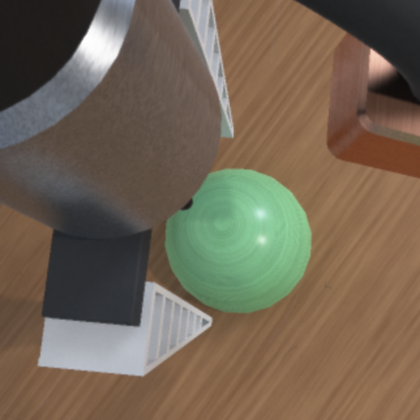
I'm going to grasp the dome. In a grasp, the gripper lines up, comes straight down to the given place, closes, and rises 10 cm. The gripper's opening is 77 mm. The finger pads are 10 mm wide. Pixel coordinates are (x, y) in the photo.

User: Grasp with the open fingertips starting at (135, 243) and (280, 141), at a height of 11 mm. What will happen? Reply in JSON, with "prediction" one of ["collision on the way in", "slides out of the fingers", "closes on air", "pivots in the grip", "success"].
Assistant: {"prediction": "slides out of the fingers"}
